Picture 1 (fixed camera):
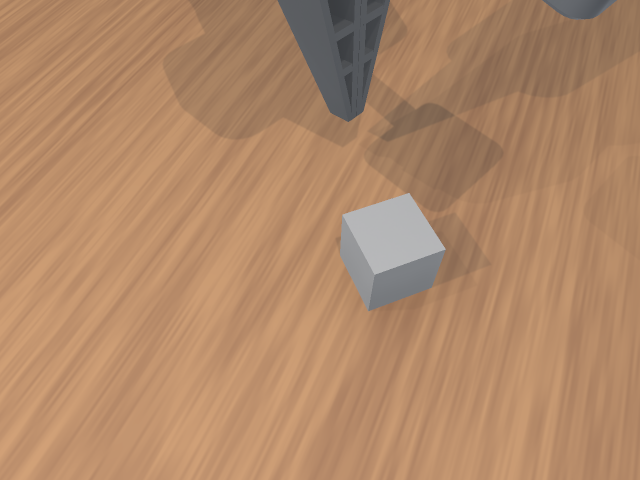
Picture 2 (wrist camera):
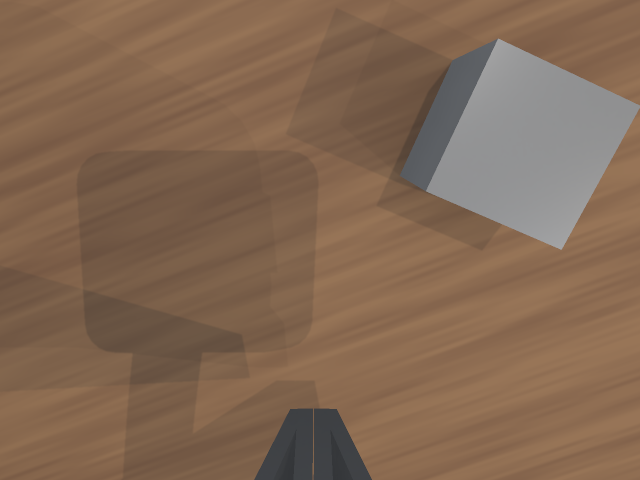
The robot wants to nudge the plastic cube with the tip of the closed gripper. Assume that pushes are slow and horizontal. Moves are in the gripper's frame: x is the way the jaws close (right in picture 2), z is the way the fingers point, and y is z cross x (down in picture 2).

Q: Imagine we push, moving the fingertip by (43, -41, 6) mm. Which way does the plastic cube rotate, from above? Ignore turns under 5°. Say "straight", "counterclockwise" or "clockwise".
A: counterclockwise

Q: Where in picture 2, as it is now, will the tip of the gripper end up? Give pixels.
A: (559, 217)

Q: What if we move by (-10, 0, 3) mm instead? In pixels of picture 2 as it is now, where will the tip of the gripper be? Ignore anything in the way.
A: (264, 419)
